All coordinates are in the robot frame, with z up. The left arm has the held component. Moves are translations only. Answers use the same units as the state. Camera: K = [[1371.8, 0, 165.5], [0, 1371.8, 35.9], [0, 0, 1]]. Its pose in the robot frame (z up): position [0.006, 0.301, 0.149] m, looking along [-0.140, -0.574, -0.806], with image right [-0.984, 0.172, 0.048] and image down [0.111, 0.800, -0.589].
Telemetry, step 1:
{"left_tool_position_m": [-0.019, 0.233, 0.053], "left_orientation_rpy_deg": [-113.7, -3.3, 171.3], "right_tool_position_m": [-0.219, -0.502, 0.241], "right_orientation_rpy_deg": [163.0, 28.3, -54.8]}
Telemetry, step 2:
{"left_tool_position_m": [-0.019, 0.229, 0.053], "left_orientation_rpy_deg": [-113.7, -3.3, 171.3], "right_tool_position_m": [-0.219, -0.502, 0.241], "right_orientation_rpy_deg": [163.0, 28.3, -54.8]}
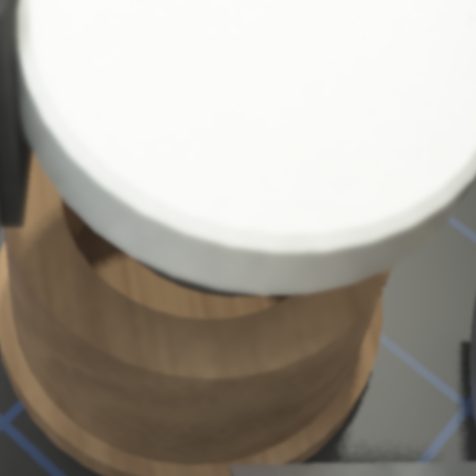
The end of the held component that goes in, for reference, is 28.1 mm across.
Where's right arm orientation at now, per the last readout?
[163.0, 28.3, -54.8]
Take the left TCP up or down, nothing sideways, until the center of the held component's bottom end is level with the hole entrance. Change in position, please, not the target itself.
[0.000, 0.000, -0.011]
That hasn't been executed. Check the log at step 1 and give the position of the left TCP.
[-0.019, 0.233, 0.053]
